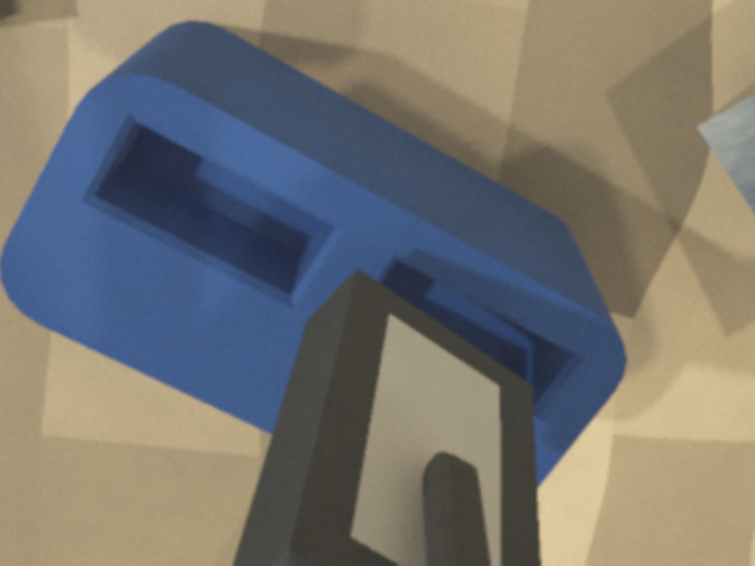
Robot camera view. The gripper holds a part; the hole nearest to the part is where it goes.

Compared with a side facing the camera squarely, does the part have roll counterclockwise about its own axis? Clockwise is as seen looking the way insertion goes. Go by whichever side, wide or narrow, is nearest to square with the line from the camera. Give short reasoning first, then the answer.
Across its leading end, its midline runs from (338, 293) to (498, 398)
Square to the camera, that would run from (320, 333) to (522, 361)
So it's rolled about 33° clockwise
=> no
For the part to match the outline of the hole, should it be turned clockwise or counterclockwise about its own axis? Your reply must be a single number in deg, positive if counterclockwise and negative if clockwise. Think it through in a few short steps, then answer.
Across its leading end, its midline runs from (338, 293) to (498, 398)
Matched to the hole, that would run from (332, 300) to (505, 392)
So it's rolled about 7° clockwise
=> 7
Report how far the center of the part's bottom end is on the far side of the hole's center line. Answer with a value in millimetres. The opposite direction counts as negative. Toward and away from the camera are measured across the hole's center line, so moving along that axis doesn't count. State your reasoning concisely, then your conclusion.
Leading end at (420, 347), hole at (464, 345)
Gap along the axis ≈ 6.1 mm
Pushed straight in, it lands at (419, 321)
Its miss has a component of 28.0 px towards the camera
Scale that way ≈ 5.94 px/mm
Offset = 28.0 / 5.94 = 4.7 mm
=> -4.7
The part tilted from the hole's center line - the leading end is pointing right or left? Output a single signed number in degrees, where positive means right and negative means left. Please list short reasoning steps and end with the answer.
Leading end at (420, 347)
20 mm back along its center line: (405, 476)
If it were straight, that would be at (427, 455)
The difference has a component of 24.5 px left
At about 8.78 px/mm, that's 24.5 / 8.78 = 2.8 mm
Its rear end leans asin(2.8 / 20) = 8° that way, so its leading end points right
=> 8
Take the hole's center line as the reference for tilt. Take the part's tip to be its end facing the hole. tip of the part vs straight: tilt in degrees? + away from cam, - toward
-8°
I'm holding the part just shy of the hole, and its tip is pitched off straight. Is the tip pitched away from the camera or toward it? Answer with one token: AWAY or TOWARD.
TOWARD
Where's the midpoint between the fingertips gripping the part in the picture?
(397, 523)
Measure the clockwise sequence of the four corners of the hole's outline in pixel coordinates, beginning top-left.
(397, 263), (575, 358), (528, 420), (351, 331)
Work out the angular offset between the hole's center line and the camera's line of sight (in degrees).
36
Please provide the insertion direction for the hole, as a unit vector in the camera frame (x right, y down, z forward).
[-0.02, -0.29, 0.96]
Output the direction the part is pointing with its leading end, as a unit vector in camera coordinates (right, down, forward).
[0.10, -0.43, 0.90]
